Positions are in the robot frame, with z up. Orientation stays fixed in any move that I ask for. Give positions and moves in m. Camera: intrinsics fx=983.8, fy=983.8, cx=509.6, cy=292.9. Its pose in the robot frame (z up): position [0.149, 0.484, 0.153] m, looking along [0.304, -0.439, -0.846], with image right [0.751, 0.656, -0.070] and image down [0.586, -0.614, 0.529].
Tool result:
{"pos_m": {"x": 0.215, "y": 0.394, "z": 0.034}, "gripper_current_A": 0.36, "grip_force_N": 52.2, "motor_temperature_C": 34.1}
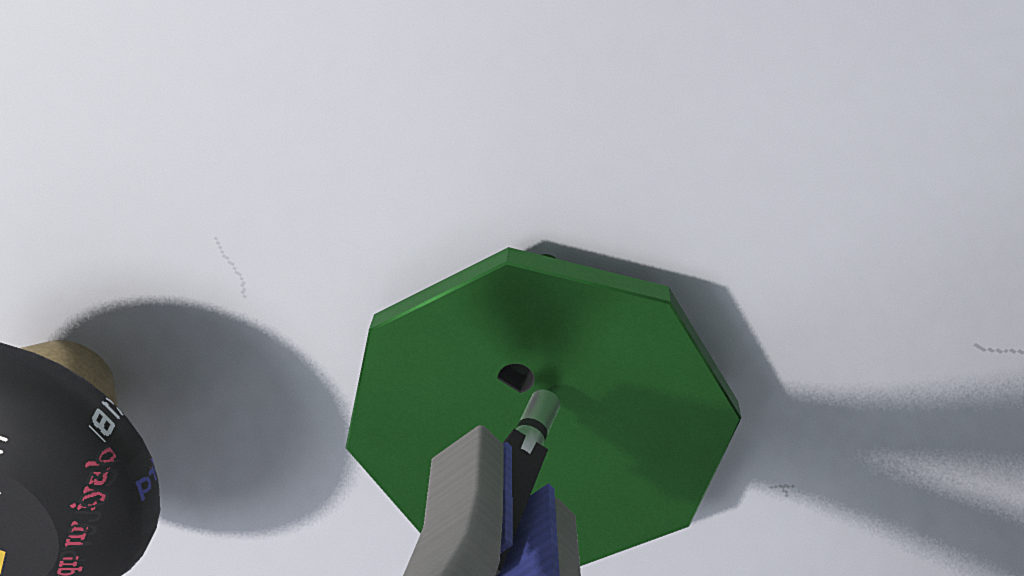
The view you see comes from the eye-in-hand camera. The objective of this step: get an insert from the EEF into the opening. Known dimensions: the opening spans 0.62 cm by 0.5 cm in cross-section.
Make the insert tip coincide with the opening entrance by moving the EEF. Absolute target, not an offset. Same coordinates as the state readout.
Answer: {"x": 0.209, "y": 0.392, "z": 0.031}
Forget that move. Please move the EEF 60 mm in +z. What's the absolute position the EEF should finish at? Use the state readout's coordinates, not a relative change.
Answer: {"x": 0.215, "y": 0.394, "z": 0.094}
